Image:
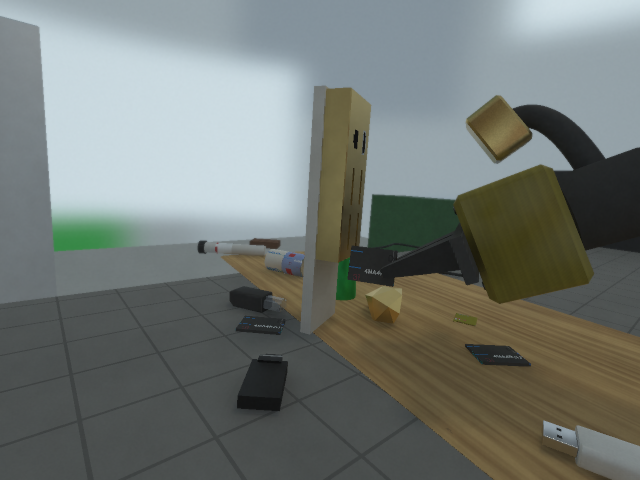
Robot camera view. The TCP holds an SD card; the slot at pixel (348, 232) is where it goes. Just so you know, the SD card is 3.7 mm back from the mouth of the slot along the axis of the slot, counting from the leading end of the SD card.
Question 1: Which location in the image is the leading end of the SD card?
(349,262)
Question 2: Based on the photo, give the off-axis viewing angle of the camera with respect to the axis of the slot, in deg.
71°
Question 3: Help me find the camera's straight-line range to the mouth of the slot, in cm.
23.9 cm
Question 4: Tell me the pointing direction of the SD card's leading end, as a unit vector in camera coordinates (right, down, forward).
[-0.92, -0.11, 0.38]
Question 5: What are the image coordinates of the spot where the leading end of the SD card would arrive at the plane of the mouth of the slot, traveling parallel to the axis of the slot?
(344,261)
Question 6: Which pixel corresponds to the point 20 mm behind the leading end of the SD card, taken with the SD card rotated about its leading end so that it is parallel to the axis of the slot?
(377,266)
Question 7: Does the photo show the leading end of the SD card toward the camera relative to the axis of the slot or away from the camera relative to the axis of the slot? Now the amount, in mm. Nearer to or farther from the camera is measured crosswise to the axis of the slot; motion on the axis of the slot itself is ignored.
Toward, 0.2 mm
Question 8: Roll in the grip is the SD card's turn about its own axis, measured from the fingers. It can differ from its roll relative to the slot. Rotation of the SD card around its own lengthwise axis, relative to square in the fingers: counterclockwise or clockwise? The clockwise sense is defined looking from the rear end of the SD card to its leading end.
Clockwise
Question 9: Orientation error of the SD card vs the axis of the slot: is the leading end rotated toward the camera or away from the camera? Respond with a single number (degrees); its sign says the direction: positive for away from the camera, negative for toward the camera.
-1
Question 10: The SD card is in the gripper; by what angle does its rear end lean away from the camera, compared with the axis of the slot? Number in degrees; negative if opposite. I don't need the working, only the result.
1
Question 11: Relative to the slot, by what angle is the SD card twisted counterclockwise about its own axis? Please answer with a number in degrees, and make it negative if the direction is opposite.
-11
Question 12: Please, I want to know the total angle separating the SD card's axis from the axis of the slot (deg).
2°
